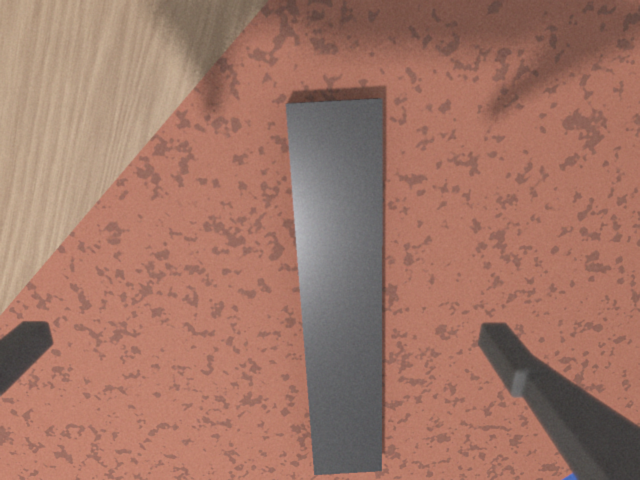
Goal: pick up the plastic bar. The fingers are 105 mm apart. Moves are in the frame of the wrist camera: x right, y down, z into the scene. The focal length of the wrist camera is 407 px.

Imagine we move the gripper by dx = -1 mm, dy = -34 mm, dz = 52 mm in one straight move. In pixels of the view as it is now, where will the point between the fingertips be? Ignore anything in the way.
(284, 209)

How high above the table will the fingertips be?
51 mm

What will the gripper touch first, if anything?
Nothing
